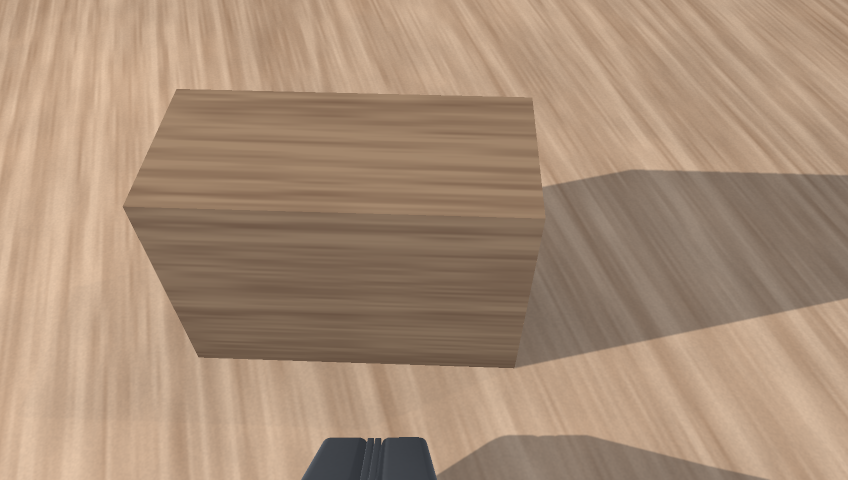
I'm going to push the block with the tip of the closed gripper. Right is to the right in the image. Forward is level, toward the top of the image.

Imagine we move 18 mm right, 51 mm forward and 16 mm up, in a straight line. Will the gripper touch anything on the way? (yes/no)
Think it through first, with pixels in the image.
Path of the gripper's tip: (375, 468) to (457, 238)
Height above the table: 13 mm to 29 mm
After 31 mm, a finger hits the block at (463, 304).
Answer: yes
